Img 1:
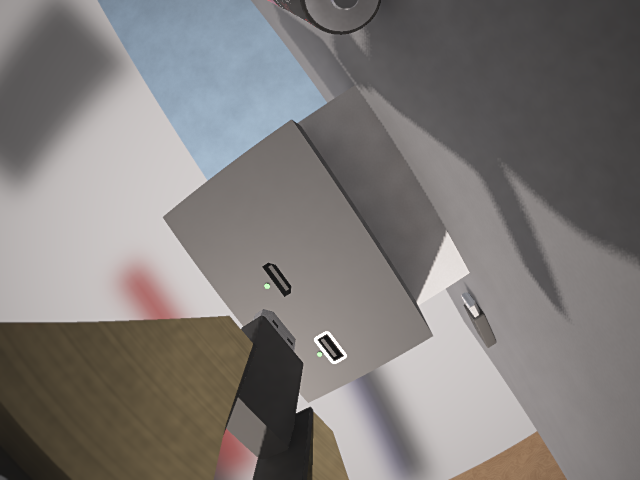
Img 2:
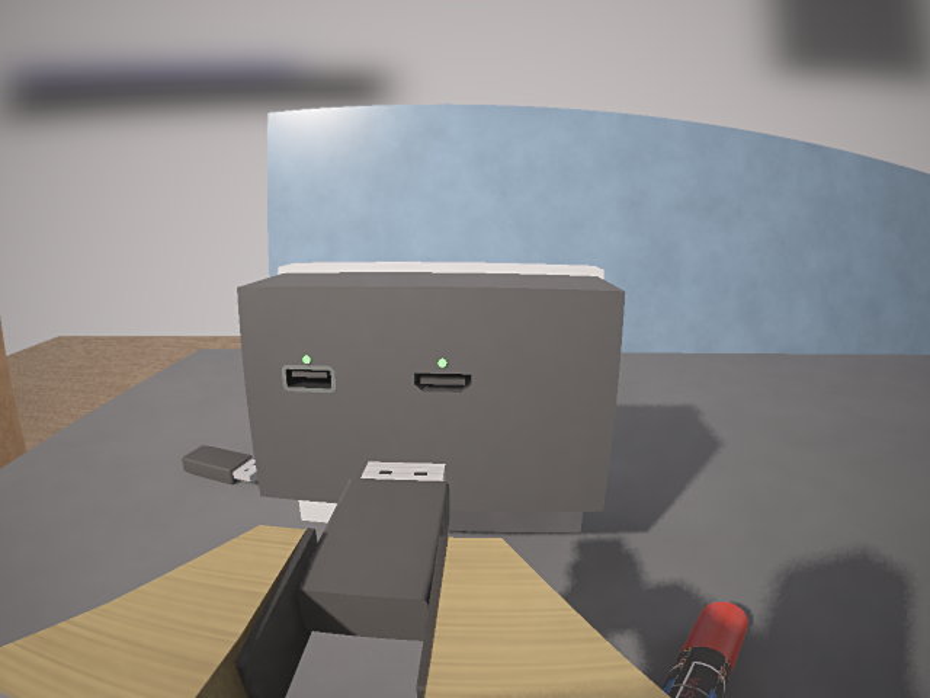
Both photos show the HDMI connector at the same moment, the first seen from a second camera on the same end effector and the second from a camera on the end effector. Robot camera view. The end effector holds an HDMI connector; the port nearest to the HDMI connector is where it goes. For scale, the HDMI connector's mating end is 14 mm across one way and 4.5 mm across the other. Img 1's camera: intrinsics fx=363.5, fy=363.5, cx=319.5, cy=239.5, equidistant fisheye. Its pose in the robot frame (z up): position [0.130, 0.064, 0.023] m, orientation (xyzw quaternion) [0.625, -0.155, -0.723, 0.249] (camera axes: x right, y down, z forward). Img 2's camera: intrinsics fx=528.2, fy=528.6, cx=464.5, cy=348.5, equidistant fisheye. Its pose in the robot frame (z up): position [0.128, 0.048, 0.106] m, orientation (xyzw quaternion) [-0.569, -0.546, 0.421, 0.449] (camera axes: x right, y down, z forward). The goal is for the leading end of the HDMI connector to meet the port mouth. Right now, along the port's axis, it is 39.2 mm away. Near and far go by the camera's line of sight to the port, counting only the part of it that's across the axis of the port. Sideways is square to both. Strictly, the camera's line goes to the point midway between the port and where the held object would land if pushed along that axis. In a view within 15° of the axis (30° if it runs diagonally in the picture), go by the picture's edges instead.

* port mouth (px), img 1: [278, 278]
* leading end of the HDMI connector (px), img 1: [278, 329]
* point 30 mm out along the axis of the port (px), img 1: [263, 314]
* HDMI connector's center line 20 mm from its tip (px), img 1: [264, 371]
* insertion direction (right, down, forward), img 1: [0.04, -0.24, 0.97]
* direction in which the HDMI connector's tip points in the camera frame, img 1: [0.04, -0.24, 0.97]
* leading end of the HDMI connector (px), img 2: [407, 473]
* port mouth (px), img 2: [442, 382]
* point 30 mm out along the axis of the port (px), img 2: [429, 429]
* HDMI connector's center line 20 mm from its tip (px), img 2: [388, 534]
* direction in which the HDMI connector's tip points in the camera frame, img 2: [0.04, -0.24, 0.97]
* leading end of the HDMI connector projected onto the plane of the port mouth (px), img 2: [429, 401]
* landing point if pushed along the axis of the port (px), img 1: [294, 278]

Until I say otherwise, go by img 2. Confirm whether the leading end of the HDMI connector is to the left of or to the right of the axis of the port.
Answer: left

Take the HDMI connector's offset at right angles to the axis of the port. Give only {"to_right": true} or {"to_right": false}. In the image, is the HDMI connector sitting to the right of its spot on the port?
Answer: {"to_right": false}

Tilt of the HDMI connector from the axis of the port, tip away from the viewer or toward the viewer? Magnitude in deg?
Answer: 0°

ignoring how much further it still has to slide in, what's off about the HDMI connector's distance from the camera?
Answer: it's too far

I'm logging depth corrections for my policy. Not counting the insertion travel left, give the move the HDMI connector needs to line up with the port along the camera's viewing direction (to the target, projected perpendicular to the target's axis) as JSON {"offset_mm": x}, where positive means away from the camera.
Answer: {"offset_mm": -5.6}
